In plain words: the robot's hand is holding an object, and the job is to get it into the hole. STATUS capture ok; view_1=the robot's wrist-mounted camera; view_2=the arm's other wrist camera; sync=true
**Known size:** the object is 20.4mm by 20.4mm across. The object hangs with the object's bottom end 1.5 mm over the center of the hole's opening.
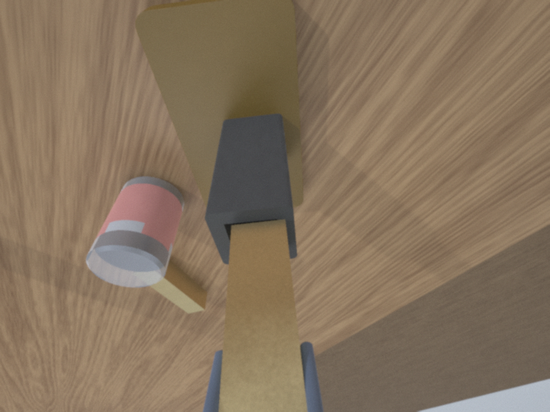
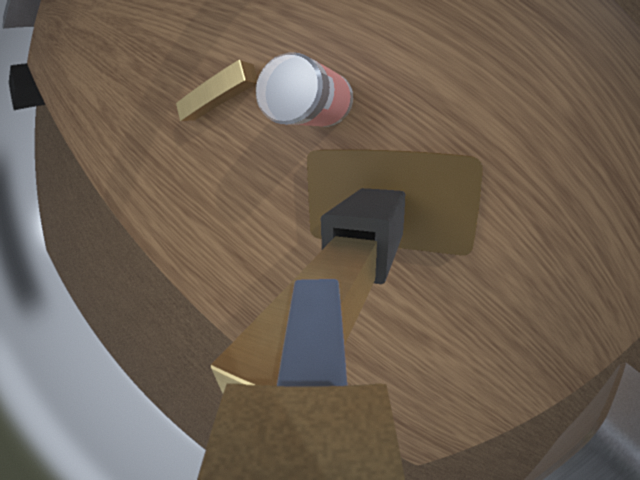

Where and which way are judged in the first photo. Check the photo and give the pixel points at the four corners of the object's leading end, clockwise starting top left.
[233, 225], [283, 219], [287, 249], [242, 254]
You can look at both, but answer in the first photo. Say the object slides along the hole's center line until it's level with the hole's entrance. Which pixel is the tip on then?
[261, 235]
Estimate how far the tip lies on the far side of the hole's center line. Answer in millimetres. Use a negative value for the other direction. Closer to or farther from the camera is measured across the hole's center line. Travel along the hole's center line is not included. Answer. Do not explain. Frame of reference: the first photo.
-2.1
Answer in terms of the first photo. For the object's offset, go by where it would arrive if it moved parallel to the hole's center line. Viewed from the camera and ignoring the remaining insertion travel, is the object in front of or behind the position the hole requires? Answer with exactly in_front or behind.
in_front
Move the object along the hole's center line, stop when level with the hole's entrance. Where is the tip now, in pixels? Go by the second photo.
[356, 256]
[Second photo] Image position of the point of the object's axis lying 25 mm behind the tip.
[338, 283]
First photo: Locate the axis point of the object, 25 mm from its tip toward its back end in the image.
[263, 295]
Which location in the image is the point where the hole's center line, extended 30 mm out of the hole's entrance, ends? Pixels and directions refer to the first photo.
[253, 308]
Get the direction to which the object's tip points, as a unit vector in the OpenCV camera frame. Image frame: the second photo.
[0.39, -0.36, 0.85]
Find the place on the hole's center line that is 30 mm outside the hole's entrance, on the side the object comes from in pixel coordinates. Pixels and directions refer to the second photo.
[331, 278]
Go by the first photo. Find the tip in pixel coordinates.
[261, 238]
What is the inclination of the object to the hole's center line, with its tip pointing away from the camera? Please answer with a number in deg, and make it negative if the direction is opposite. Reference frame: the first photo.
0
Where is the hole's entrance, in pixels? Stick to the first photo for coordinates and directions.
[254, 238]
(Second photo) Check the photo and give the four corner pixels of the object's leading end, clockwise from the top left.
[336, 237], [375, 241], [374, 277], [337, 272]
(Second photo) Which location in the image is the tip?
[355, 257]
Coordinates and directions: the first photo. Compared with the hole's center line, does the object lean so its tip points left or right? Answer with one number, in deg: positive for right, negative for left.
-1
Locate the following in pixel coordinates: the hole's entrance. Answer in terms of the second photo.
[353, 250]
